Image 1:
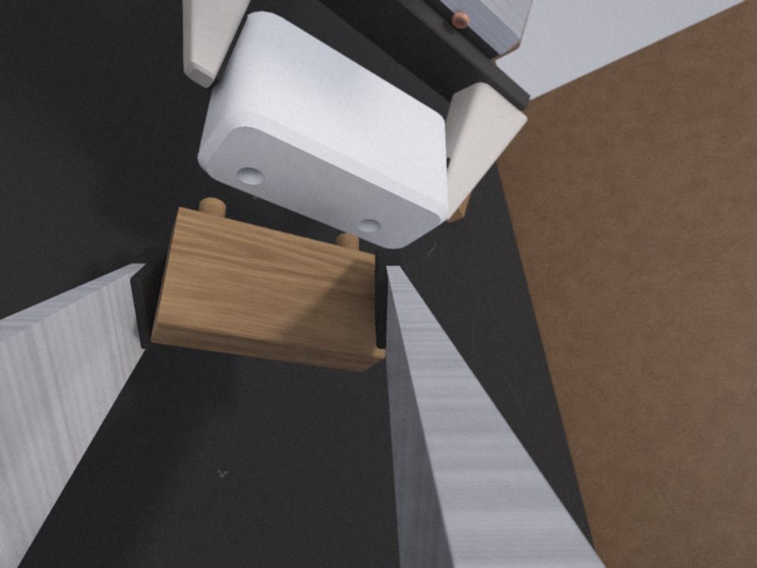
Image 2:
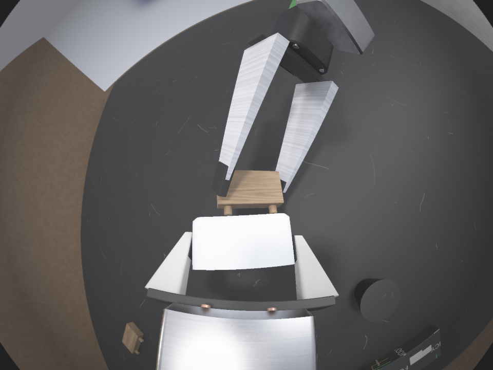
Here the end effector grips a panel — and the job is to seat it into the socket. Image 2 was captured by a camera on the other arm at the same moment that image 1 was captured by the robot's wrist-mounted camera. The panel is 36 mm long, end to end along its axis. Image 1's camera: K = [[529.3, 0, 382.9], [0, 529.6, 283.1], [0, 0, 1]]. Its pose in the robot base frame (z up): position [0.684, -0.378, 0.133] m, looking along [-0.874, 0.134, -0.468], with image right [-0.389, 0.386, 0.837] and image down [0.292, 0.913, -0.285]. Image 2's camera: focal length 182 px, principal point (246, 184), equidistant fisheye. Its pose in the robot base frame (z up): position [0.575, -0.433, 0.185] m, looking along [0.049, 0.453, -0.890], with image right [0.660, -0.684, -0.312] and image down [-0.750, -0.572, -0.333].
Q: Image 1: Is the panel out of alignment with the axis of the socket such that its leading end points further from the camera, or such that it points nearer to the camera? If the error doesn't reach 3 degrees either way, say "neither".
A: neither
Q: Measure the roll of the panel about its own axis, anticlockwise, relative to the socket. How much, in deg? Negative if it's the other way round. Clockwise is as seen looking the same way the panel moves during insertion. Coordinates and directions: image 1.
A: 10
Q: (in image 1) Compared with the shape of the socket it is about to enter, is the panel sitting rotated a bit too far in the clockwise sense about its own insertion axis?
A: No
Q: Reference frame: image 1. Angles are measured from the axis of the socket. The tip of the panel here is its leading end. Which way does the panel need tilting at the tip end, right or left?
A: Right
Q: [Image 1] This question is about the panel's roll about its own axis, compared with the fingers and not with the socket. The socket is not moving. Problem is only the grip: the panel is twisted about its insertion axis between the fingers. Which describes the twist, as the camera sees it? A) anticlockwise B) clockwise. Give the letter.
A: B
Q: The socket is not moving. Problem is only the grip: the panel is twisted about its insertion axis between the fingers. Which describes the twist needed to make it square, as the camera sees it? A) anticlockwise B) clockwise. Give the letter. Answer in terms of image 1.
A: A
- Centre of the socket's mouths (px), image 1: (314, 202)
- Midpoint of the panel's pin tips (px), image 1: (284, 221)
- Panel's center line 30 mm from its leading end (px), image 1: (275, 326)
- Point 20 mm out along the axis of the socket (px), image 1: (308, 267)
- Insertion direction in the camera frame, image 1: [0.02, -0.90, 0.45]
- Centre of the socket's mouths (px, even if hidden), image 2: (244, 221)
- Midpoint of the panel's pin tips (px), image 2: (251, 214)
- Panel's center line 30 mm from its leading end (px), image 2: (248, 180)
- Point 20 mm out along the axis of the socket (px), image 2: (242, 196)
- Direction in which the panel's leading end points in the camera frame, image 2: [0.08, 0.91, -0.40]
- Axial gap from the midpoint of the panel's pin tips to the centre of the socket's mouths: 6.3 mm
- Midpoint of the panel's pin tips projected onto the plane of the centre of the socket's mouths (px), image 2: (252, 222)
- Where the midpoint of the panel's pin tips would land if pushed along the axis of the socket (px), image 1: (286, 202)
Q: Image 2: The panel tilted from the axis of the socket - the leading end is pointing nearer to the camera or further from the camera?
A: Further
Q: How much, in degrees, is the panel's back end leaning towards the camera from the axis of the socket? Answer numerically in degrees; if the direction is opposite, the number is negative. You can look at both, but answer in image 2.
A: 2
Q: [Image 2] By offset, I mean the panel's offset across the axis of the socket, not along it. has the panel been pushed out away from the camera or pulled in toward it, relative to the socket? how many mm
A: pushed out away from the camera, 4.7 mm
